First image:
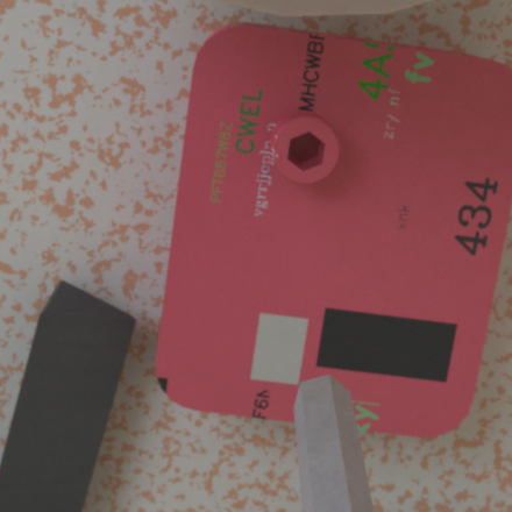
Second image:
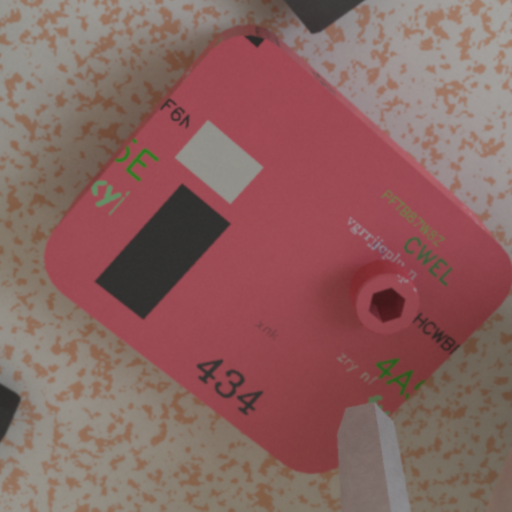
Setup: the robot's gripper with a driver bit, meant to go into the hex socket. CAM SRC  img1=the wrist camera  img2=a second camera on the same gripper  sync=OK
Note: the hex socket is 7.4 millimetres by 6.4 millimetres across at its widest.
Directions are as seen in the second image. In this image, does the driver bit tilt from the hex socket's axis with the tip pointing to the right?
Yes
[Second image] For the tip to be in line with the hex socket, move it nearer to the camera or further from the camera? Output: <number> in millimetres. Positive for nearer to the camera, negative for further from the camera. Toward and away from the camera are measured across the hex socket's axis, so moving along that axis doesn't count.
-15.7
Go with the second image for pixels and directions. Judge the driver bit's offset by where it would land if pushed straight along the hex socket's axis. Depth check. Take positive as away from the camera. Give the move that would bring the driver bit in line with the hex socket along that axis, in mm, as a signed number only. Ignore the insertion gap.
+15.7
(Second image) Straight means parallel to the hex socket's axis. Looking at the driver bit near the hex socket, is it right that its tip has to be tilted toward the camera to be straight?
Yes
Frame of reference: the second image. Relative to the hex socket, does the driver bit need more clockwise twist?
No.
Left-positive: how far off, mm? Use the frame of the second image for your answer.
8.3 mm
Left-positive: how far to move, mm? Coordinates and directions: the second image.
-8.3 mm
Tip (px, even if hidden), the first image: (321, 398)
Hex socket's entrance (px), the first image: (306, 151)
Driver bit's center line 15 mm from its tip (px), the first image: (333, 478)
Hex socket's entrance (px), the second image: (387, 305)
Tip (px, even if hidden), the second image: (365, 426)
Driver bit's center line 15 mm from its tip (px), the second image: (373, 495)
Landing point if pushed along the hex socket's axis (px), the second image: (321, 244)
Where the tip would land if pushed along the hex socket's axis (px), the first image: (287, 244)
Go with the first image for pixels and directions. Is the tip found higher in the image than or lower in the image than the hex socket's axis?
Lower
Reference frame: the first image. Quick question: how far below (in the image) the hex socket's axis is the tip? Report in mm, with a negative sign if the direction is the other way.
+17.5
